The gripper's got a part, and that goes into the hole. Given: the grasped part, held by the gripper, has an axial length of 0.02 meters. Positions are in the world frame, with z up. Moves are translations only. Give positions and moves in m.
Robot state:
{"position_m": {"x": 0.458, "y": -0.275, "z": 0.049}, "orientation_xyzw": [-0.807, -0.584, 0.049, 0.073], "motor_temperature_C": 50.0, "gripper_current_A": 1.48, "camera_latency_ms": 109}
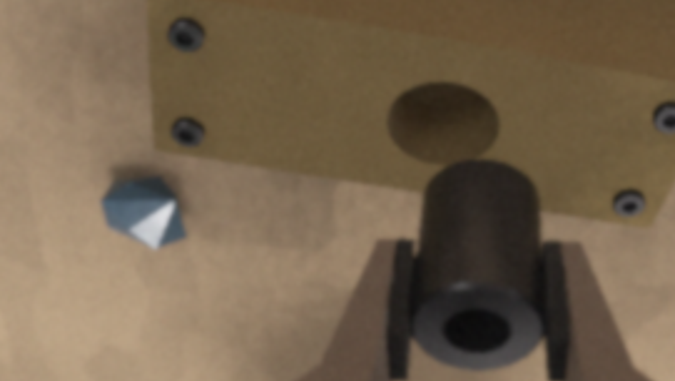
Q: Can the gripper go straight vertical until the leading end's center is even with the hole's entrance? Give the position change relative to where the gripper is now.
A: {"x": 0.000, "y": 0.000, "z": -0.018}

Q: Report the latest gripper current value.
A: 1.48 A
